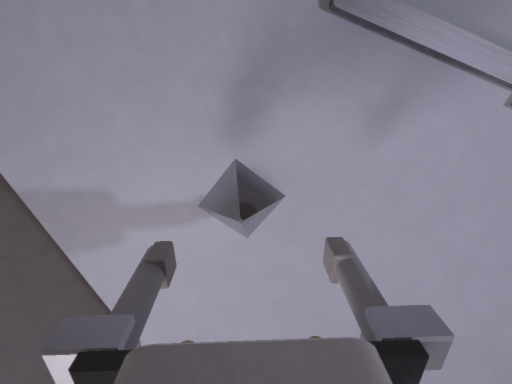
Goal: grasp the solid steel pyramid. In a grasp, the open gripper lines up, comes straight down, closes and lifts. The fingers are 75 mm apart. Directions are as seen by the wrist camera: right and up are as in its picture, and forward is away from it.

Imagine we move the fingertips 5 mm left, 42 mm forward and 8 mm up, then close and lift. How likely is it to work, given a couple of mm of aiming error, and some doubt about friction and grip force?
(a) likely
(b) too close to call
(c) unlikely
c

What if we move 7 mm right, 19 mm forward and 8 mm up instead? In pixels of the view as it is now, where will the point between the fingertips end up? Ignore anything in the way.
(262, 231)
